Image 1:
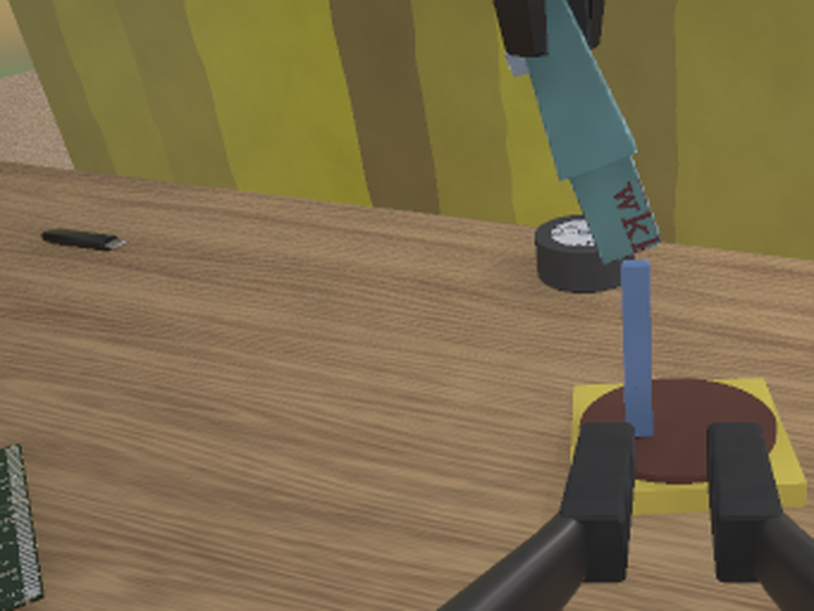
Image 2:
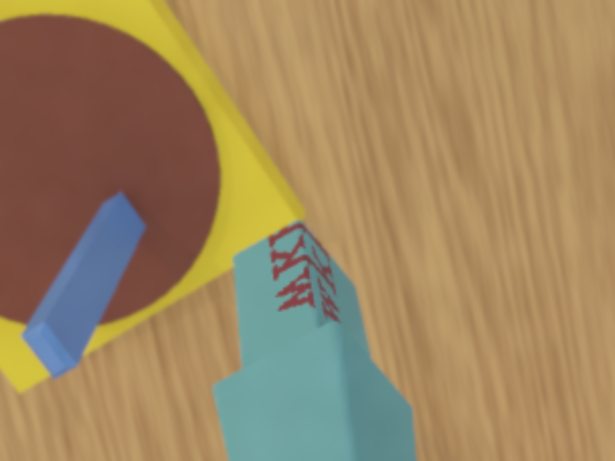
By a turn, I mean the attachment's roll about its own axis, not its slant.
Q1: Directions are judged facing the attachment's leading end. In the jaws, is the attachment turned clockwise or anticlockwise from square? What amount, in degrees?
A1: clockwise, 30°
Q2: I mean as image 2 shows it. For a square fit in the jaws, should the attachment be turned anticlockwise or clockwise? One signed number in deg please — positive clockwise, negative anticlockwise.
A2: 30
